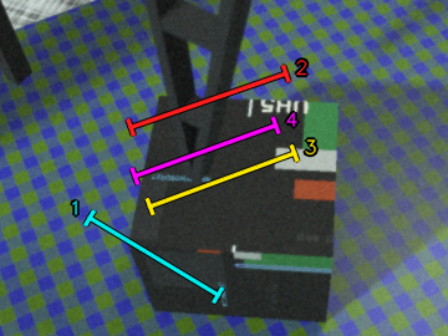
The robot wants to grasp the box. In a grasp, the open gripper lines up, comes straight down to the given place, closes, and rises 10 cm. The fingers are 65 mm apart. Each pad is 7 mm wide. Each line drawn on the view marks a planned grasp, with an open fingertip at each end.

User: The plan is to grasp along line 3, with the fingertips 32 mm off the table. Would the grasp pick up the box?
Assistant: No
